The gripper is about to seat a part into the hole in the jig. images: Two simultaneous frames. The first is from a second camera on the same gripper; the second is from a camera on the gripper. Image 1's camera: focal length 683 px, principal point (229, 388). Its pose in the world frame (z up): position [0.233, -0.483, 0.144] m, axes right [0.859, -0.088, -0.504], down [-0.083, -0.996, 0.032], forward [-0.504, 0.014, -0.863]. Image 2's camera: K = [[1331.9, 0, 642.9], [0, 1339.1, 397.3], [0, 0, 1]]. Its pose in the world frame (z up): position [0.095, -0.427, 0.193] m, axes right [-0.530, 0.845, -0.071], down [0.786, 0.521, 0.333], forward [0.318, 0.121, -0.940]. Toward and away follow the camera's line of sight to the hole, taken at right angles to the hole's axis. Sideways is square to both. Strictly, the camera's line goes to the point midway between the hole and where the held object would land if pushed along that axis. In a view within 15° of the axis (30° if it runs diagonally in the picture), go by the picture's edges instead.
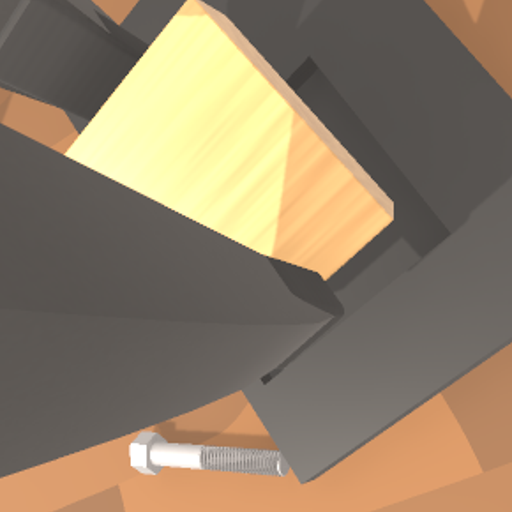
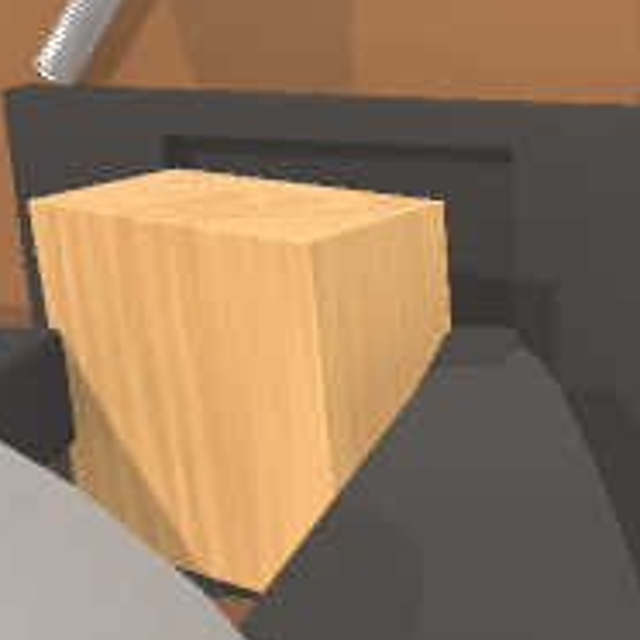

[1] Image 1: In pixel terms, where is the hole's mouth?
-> (286, 225)
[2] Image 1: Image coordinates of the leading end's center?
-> (227, 199)
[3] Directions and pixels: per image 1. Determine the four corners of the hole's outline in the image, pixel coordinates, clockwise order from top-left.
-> (309, 55), (451, 234), (264, 385), (156, 217)
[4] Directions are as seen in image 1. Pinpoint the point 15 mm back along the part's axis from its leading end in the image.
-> (208, 208)
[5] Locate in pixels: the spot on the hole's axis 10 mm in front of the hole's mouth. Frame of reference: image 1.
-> (265, 216)
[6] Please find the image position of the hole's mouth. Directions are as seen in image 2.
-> (345, 314)
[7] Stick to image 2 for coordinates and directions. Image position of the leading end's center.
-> (318, 351)
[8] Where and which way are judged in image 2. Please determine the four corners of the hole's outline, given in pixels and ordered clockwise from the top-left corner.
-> (161, 134), (513, 148), (515, 481), (192, 464)
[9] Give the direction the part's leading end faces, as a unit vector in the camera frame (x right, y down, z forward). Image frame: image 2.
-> [0.49, -0.31, 0.82]
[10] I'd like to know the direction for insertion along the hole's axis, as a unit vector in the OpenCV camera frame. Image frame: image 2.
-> [0.07, -0.33, 0.94]
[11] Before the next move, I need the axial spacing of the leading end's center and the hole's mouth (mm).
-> 21.4 mm
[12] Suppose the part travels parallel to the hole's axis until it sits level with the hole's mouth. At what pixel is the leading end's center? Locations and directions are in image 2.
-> (362, 307)
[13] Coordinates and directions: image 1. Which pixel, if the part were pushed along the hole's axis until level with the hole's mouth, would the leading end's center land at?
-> (276, 219)
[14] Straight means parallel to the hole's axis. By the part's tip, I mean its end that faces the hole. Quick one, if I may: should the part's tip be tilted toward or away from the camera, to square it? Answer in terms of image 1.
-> Toward
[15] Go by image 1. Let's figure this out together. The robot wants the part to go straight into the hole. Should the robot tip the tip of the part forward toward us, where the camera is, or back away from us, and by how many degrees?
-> Forward toward us, 23 degrees.
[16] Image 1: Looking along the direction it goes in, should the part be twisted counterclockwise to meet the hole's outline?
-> No.
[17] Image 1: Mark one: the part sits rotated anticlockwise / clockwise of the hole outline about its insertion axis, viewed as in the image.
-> anticlockwise
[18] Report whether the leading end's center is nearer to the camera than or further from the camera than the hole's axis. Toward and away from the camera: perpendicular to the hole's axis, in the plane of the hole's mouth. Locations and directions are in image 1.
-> further
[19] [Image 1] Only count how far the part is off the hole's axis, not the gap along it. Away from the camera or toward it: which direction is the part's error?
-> Away from the camera.
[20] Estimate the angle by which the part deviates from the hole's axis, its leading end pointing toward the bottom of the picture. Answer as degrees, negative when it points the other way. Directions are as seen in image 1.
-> -10
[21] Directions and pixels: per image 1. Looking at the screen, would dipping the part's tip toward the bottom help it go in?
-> Yes
